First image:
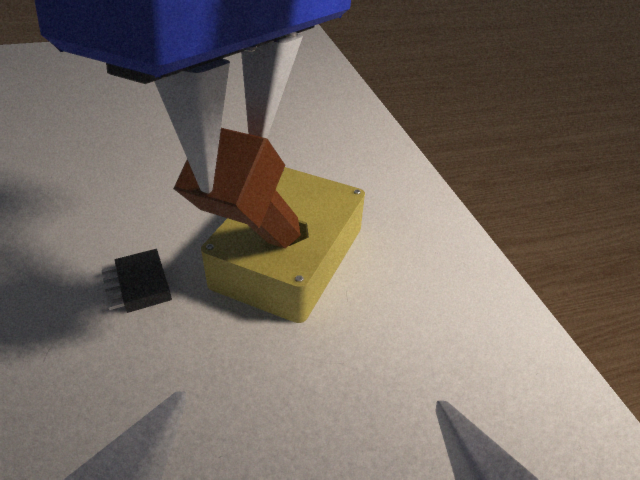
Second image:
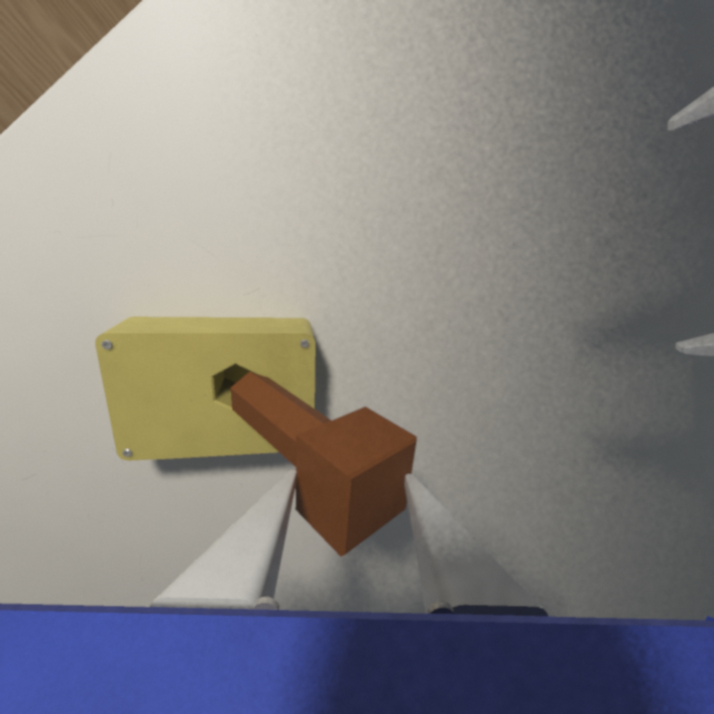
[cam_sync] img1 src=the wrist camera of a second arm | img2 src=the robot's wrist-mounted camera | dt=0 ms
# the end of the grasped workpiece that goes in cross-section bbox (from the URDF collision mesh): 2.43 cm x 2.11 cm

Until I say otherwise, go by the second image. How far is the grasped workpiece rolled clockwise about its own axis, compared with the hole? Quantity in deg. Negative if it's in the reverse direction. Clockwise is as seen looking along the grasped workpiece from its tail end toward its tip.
0
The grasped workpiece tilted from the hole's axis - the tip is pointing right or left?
left
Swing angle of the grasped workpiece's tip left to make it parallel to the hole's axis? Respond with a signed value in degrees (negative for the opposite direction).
-33
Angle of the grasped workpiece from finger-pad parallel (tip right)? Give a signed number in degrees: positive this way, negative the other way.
-43
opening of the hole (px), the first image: (288, 230)
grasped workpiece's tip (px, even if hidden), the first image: (283, 230)
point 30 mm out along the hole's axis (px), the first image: (287, 192)
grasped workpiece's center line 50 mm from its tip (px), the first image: (254, 199)
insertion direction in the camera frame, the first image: [-0.04, 0.74, 0.67]
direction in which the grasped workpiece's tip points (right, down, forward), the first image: [0.24, 0.30, 0.92]
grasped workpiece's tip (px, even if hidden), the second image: (250, 392)
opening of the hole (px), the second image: (237, 388)
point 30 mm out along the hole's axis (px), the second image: (228, 416)
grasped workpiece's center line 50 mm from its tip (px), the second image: (308, 438)
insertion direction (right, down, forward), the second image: [-0.18, -0.34, 0.92]
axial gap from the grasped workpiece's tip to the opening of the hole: 6.0 mm
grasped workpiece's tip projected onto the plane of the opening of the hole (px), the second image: (251, 387)
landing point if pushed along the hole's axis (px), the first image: (283, 237)
